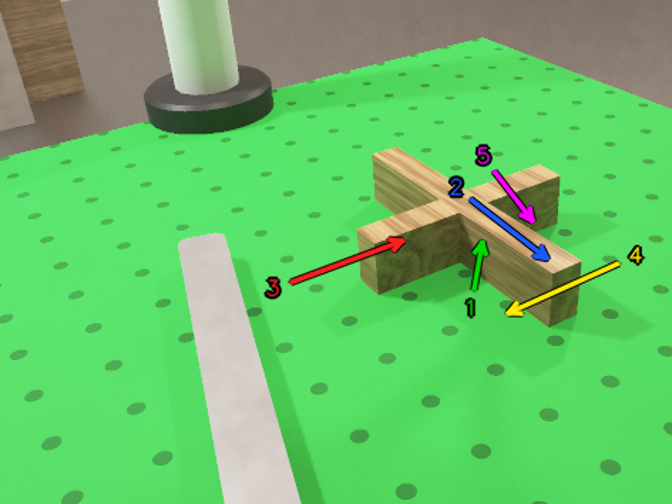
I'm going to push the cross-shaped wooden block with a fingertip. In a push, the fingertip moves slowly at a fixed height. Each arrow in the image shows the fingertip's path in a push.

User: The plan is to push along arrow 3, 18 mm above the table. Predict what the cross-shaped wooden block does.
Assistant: It slides along with almost no turn.
